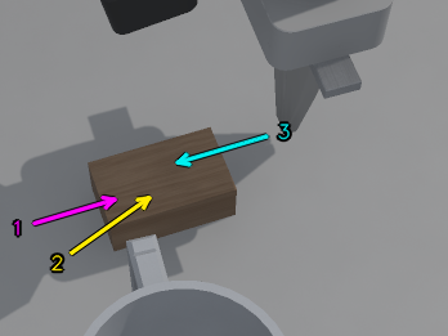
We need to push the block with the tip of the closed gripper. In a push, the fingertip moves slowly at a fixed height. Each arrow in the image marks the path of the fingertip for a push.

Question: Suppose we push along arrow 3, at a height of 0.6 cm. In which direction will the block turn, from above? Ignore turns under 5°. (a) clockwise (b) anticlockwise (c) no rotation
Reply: b
